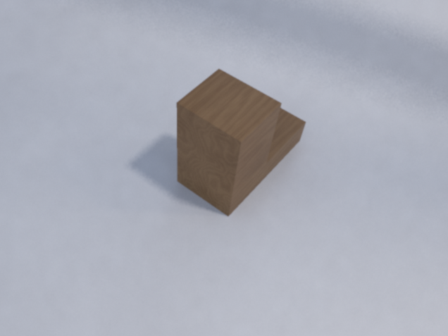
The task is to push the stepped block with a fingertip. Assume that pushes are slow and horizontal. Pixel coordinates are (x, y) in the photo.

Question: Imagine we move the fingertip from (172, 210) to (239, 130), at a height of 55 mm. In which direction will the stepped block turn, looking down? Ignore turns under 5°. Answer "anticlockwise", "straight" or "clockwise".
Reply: anticlockwise
